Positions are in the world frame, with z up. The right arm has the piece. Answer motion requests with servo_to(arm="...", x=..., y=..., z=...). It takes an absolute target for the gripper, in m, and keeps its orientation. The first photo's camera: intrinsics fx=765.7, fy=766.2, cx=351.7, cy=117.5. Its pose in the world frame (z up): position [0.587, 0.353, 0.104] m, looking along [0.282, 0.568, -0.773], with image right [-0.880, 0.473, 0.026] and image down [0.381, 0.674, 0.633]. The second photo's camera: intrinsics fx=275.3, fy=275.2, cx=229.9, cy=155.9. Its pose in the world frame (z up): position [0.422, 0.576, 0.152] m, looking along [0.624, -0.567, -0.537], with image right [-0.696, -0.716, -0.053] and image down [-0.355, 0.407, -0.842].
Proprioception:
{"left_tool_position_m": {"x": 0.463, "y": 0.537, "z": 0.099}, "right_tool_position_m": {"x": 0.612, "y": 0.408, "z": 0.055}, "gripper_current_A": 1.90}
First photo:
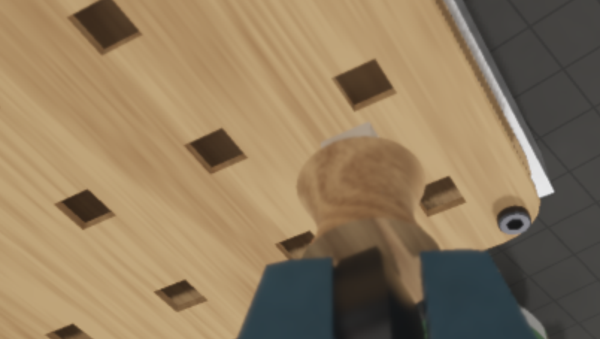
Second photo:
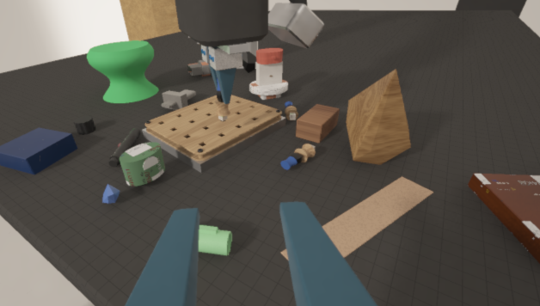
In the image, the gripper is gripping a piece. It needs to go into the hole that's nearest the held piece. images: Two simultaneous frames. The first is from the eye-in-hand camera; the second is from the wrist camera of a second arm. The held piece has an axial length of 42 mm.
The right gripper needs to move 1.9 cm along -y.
servo_to(arm="right", x=0.612, y=0.389, z=0.055)

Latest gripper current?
1.90 A

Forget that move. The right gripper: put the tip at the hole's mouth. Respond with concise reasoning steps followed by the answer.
Now at {"x": 0.612, "y": 0.408, "z": 0.055}
Move by {"x": 0.000, "y": 0.003, "z": -0.016}
x: 0.612 + 0.000 = 0.612
y: 0.408 + 0.003 = 0.411
z: 0.055 - 0.016 = 0.039
Final answer: servo_to(arm="right", x=0.612, y=0.411, z=0.039)
